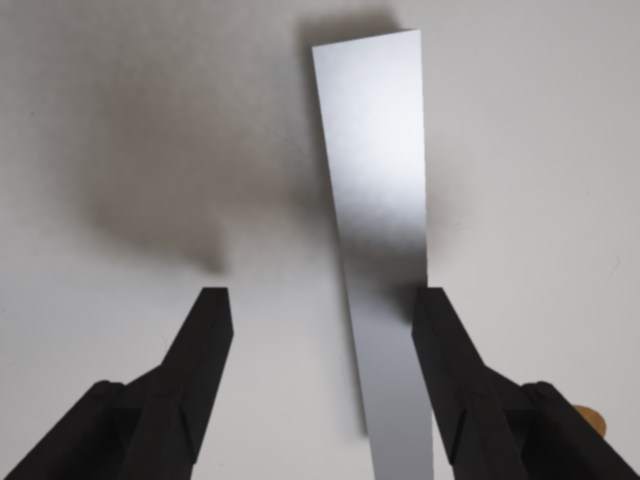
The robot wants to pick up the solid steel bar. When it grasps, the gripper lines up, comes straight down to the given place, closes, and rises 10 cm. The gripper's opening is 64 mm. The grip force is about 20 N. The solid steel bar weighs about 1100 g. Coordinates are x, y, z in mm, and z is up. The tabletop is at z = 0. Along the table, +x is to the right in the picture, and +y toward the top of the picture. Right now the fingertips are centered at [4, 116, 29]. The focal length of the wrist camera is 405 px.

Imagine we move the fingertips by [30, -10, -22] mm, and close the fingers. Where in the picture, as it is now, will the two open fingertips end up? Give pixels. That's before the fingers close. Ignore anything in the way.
[316, 298] and [472, 298]

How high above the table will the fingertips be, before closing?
7 mm

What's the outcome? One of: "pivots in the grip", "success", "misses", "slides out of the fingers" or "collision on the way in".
success
